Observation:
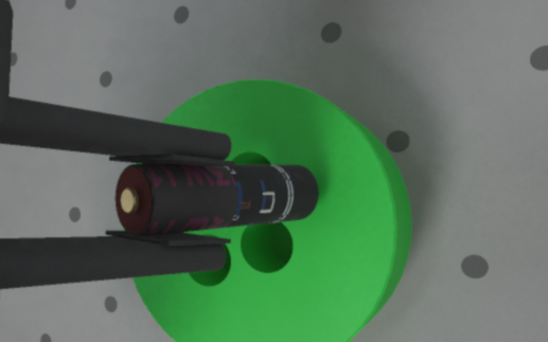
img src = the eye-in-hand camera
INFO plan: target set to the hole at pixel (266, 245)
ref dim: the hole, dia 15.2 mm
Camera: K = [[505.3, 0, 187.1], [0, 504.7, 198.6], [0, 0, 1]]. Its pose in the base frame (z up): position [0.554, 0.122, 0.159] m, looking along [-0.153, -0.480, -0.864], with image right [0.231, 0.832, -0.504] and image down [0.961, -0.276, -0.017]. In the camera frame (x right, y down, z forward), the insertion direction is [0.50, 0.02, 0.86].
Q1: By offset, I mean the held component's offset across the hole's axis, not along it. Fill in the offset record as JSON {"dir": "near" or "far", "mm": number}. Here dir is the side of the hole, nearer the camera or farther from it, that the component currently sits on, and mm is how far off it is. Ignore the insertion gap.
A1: {"dir": "near", "mm": 10}

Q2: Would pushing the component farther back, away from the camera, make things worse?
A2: No

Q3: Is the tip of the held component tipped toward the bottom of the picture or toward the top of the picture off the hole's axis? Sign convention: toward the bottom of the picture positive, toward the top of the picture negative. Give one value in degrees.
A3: -2

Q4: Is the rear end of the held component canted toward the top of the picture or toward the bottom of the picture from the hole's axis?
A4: Down

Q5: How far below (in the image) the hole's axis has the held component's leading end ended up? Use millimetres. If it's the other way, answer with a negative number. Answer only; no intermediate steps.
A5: -13

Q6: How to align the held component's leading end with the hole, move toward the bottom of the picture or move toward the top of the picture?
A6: Down

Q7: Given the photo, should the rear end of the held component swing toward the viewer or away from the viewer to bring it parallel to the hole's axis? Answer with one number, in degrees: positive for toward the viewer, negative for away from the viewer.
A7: 21

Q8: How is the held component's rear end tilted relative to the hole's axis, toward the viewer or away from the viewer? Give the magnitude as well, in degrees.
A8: 21 deg away

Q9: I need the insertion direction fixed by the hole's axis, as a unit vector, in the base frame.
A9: [0.00, 0.00, -1.00]

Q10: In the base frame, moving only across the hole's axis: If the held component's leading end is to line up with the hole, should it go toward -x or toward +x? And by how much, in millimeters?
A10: 11 mm +x

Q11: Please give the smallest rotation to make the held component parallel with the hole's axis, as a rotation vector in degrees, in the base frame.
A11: [-21, 3, 0]
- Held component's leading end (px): (296, 192)
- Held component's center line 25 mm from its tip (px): (226, 195)
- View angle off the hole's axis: 22 deg
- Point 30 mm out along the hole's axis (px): (215, 253)
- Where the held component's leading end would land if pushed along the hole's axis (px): (299, 192)
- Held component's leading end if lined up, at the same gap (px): (262, 245)
